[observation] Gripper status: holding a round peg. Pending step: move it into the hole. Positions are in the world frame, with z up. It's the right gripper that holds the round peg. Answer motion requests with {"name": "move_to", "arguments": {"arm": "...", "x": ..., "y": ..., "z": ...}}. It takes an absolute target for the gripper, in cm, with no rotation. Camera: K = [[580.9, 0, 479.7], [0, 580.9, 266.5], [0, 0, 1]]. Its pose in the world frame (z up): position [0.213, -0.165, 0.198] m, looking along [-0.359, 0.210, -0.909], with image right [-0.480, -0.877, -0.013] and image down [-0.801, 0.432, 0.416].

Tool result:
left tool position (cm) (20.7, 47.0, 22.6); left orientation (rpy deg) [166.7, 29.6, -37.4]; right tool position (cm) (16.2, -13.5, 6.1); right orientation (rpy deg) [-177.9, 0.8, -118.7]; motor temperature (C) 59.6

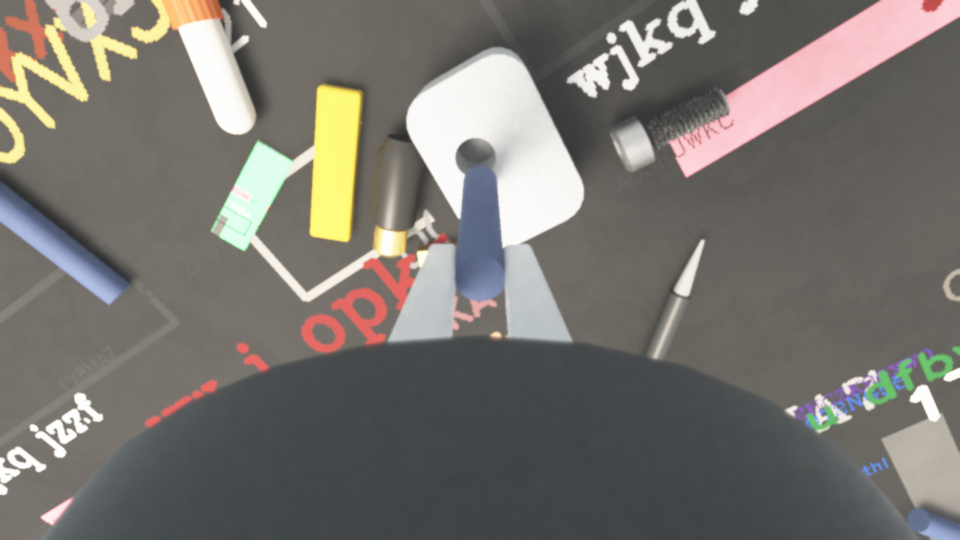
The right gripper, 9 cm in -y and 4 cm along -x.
{"name": "move_to", "arguments": {"arm": "right", "x": 12.2, "y": -22.5, "z": 6.1}}
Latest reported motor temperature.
59.6 C
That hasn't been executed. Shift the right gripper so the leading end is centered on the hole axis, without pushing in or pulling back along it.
{"name": "move_to", "arguments": {"arm": "right", "x": 16.9, "y": -13.7, "z": 6.1}}
